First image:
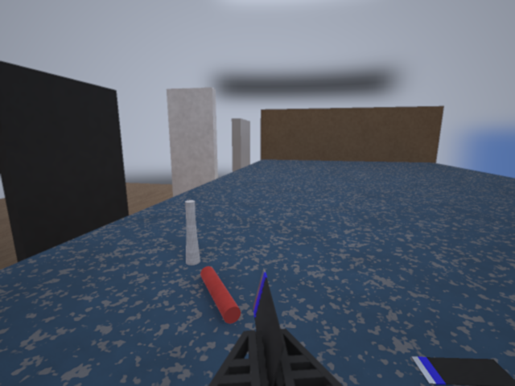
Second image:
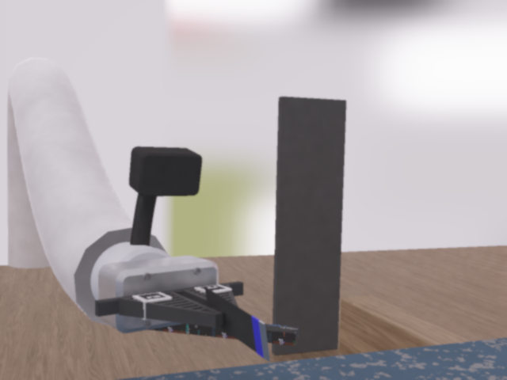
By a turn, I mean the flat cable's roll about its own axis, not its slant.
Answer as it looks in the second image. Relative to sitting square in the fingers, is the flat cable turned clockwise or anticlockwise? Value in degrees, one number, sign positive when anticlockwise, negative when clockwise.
15
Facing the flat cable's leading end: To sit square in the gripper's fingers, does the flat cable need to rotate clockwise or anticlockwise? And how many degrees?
15 degrees clockwise
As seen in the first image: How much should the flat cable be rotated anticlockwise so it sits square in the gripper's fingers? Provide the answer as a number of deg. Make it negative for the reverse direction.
15
